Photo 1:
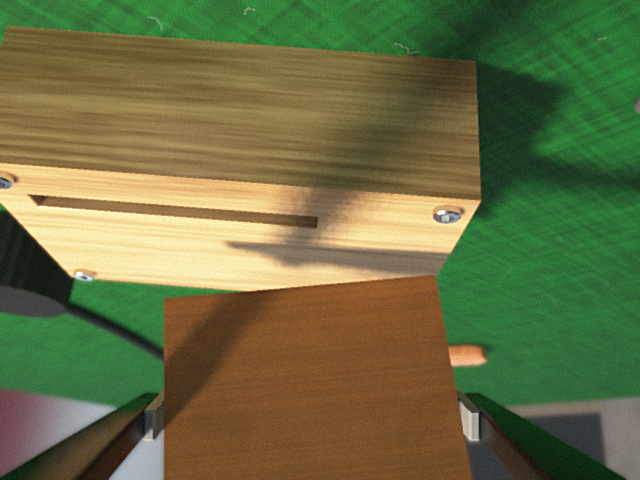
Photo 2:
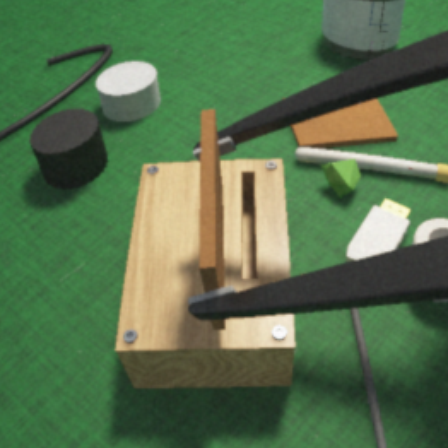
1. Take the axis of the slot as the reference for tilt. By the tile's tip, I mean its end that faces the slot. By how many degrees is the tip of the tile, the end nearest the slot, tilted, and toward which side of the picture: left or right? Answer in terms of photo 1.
10° to the left
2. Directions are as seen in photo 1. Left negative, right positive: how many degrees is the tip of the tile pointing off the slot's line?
-10°
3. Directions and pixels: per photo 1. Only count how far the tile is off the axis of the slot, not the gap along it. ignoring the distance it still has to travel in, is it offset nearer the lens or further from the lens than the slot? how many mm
further from the lens, 7.7 mm
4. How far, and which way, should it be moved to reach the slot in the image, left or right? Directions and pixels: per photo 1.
30.1 mm left
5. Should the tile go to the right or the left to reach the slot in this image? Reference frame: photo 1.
The left
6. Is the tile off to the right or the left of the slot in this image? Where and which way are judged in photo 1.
The right
